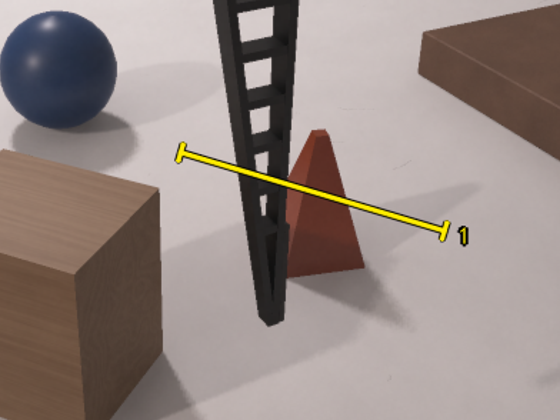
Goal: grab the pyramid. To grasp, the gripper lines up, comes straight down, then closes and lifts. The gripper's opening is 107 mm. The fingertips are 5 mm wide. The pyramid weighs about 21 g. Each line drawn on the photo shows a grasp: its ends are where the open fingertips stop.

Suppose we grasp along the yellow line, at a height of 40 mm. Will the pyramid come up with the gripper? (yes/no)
no
